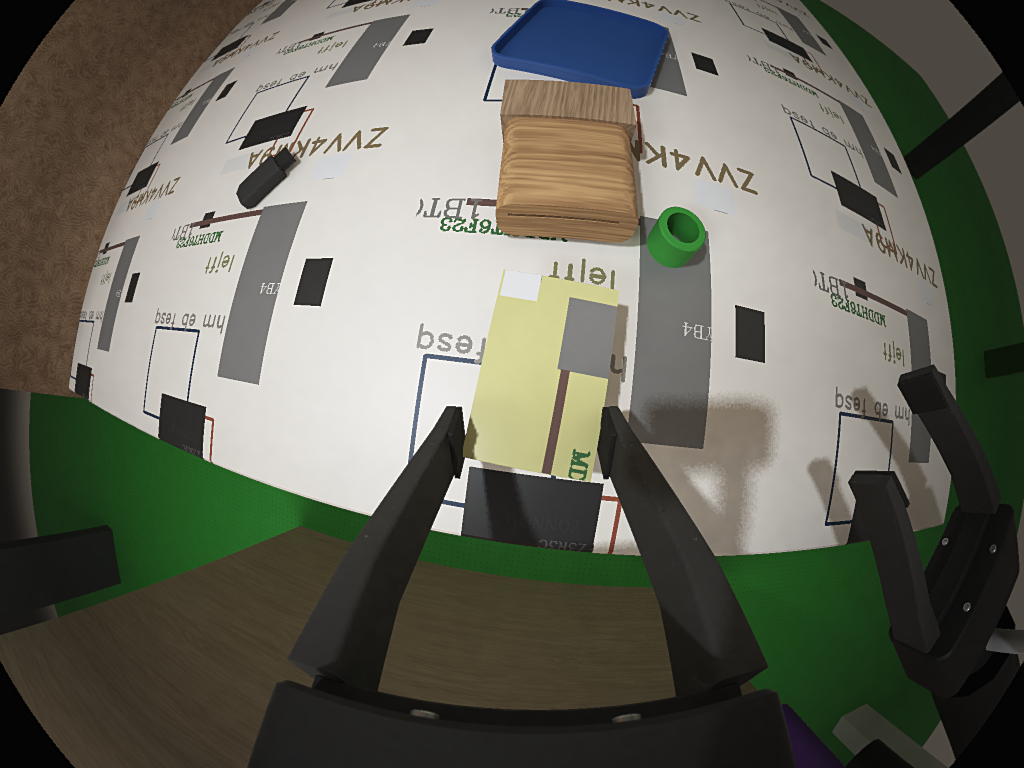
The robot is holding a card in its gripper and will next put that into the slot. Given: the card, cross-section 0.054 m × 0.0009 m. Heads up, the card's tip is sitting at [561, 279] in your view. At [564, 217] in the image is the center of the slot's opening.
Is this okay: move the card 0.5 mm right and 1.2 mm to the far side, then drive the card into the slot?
Not yet. Tilt the card's tail end 7° right and 6° to the far side, pivoting on its tip. Then make that move, and push it straight in.
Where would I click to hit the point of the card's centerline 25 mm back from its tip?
[552, 329]
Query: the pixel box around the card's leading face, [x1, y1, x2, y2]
[506, 269, 616, 290]
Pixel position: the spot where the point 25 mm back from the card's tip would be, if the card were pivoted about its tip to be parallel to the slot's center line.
[559, 331]
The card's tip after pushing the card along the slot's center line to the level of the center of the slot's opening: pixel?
[563, 216]
